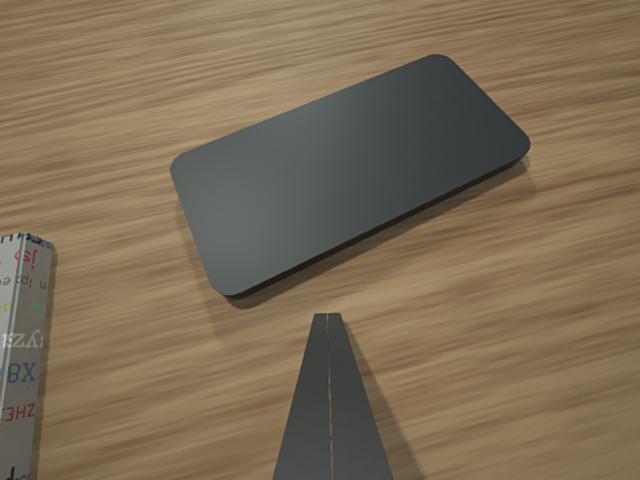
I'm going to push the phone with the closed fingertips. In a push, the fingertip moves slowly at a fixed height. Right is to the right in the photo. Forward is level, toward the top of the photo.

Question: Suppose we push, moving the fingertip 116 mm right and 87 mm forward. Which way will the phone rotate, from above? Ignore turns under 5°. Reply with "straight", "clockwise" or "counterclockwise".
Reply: straight
